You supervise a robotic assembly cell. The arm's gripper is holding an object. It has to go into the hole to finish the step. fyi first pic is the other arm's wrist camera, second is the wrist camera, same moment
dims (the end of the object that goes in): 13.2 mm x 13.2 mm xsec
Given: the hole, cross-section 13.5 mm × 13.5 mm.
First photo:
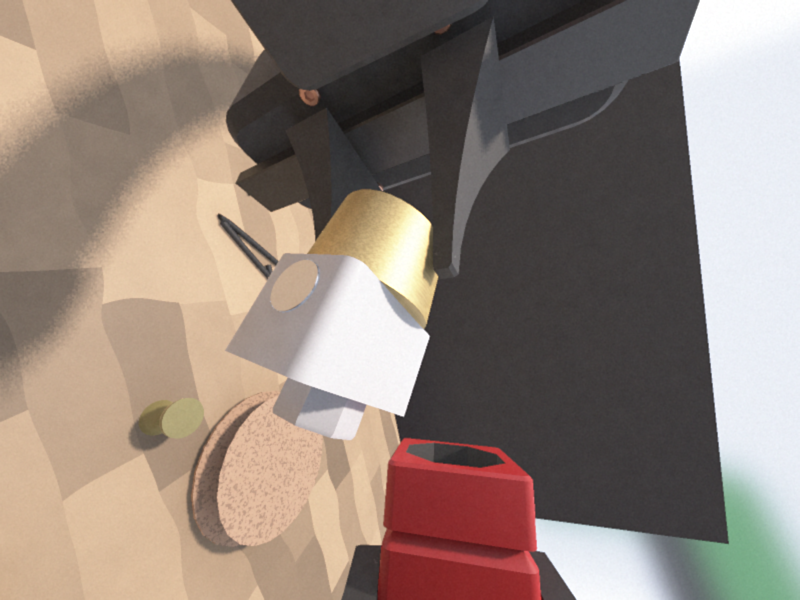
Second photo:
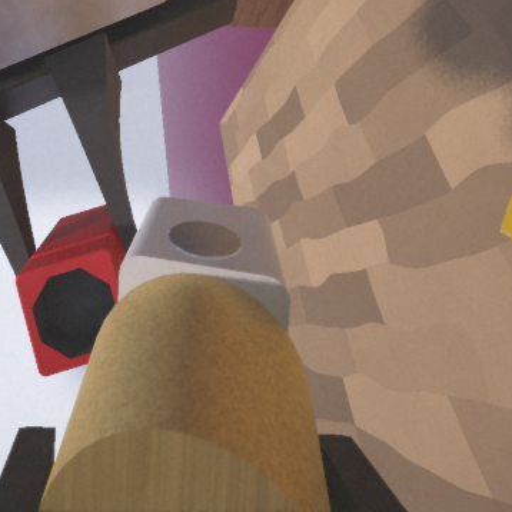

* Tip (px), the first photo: [312, 424]
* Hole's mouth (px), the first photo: [453, 453]
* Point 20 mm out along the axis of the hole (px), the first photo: [454, 321]
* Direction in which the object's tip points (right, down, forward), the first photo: [-0.34, 0.87, -0.35]
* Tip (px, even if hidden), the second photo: [204, 277]
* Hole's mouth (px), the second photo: [75, 313]
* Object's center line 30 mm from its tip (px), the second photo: [187, 482]
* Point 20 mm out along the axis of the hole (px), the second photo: [46, 404]
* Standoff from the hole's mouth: 2 mm
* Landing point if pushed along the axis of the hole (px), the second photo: [202, 272]
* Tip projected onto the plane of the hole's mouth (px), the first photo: [310, 437]

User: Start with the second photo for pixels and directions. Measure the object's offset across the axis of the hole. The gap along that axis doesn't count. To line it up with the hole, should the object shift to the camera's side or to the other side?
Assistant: the other side

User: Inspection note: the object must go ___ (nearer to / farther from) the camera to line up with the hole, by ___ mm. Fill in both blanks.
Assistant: Farther from, 6 mm

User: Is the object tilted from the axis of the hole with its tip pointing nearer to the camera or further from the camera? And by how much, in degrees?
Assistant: Nearer, 10°

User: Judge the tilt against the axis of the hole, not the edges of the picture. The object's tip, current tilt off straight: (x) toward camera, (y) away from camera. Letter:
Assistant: x
